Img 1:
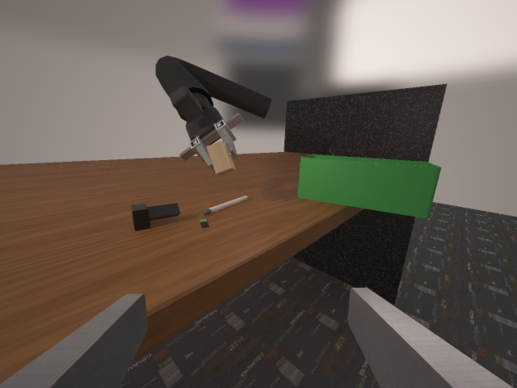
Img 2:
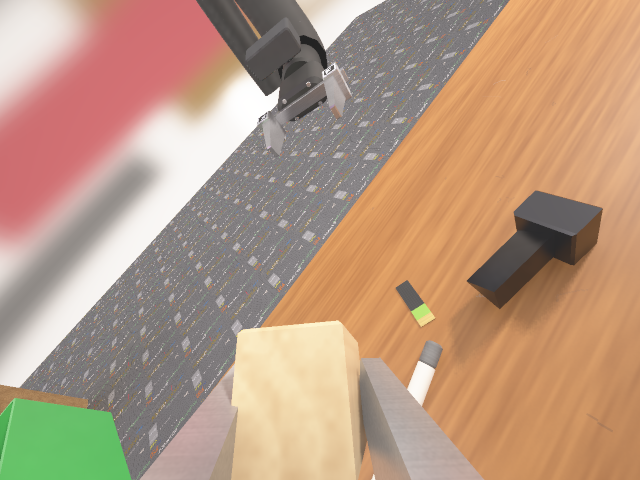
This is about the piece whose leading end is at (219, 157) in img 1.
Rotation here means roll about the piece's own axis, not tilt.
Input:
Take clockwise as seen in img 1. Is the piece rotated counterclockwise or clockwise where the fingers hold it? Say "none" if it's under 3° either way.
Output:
clockwise
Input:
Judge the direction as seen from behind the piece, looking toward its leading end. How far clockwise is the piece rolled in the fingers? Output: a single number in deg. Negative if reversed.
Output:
-14
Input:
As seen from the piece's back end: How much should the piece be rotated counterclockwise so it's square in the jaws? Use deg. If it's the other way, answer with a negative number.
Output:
-14
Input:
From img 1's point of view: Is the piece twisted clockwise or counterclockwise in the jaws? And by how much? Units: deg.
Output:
14° clockwise
